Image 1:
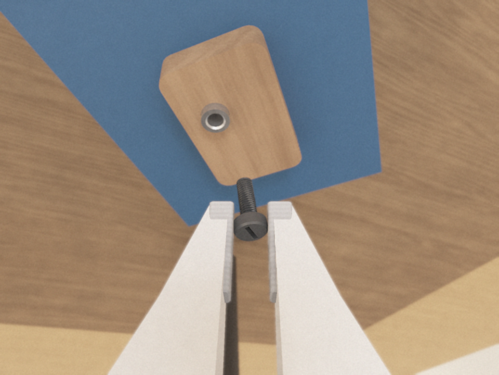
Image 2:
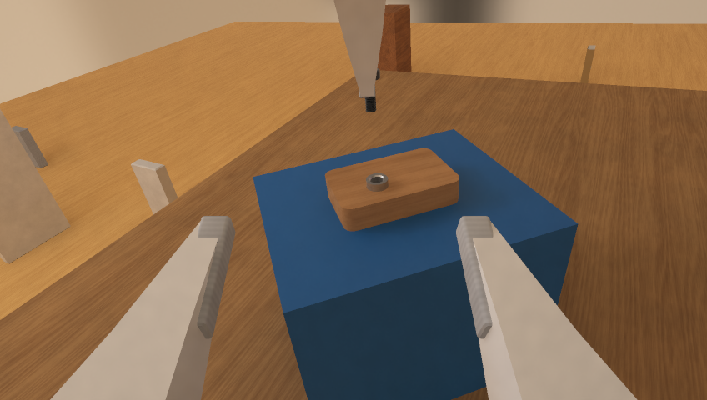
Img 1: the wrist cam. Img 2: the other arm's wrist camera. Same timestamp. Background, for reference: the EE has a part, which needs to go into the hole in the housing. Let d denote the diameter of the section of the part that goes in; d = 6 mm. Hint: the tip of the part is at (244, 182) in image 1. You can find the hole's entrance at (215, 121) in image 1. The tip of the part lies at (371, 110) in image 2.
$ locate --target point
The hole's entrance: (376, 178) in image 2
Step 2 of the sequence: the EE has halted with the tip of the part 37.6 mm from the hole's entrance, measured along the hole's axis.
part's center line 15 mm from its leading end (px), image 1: (249, 215)
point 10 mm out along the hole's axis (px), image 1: (215, 136)
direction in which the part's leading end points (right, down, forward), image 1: [-0.13, -0.76, 0.64]
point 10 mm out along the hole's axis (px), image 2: (375, 163)
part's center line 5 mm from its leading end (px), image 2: (370, 101)
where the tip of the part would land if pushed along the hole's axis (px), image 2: (375, 170)
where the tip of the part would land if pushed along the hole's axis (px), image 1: (238, 119)

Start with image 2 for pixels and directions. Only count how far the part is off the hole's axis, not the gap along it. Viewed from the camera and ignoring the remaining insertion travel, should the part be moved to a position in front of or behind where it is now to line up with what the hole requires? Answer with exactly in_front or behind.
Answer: in_front

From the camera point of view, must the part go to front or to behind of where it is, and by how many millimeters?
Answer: To front, 10.1 mm

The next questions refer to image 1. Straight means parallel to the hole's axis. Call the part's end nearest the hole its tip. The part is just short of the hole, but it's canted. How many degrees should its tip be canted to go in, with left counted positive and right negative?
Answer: -2°

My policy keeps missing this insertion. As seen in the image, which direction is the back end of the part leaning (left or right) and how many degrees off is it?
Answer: Right, 2 degrees
